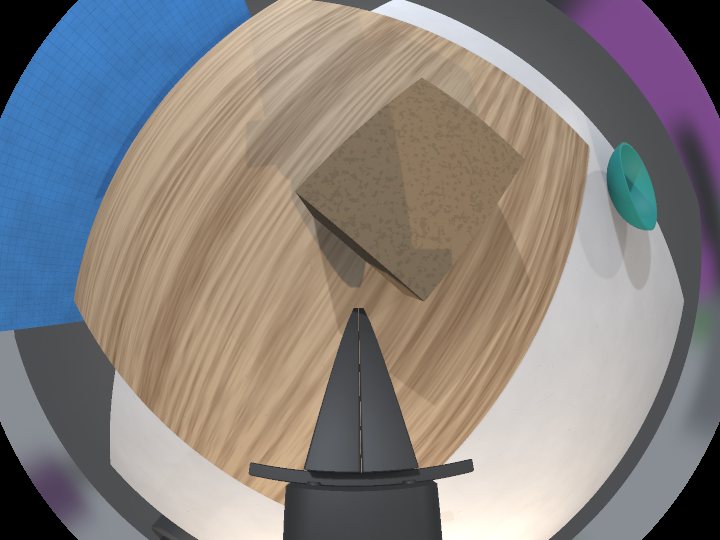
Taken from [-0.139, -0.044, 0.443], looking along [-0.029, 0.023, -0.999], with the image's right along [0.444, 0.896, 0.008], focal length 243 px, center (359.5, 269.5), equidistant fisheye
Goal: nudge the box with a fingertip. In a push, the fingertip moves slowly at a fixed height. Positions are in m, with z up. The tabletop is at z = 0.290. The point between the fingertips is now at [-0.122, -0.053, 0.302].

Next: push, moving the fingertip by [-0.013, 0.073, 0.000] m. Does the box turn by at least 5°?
Yes

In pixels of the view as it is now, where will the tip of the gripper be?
[454, 238]

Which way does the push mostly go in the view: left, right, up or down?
right
